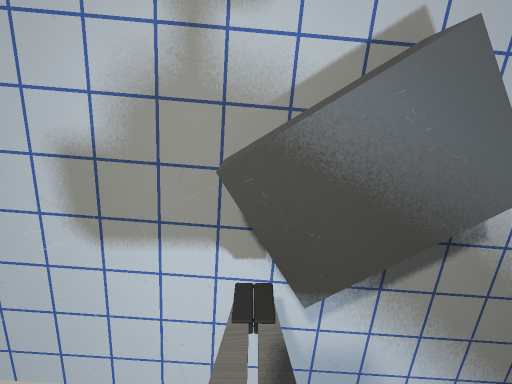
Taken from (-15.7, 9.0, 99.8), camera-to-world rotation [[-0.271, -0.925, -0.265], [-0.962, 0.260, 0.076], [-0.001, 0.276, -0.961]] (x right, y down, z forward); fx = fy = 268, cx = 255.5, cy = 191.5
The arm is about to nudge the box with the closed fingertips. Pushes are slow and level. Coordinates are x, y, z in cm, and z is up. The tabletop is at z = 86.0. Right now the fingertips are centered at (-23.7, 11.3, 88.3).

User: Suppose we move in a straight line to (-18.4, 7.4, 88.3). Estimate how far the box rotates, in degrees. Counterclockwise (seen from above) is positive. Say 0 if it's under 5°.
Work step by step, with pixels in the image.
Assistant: The push goes from (253, 288) to (307, 168).
In the image, it goes mostly up.
The center of mass is at (364, 175). Projected to the push's height, it's at (369, 178).
The push's line passes left of the center of mass.
Pushing up, left of the center of mass, turns it clockwise.
Answer: -20
